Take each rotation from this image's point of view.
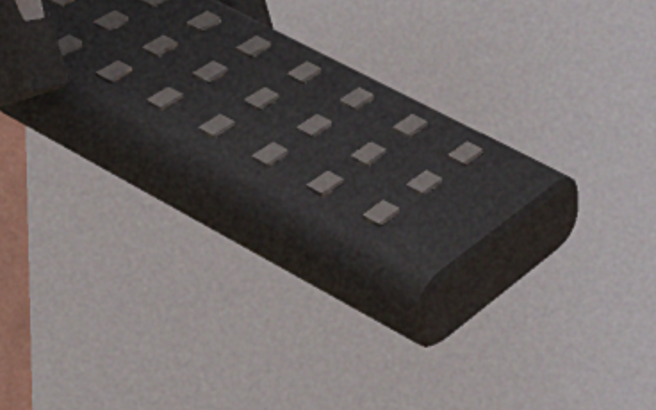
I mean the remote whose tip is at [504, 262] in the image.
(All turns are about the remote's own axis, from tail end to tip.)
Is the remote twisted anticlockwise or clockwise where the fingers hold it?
anticlockwise

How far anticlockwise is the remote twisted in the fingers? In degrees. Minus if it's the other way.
17.9

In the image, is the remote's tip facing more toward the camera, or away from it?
toward
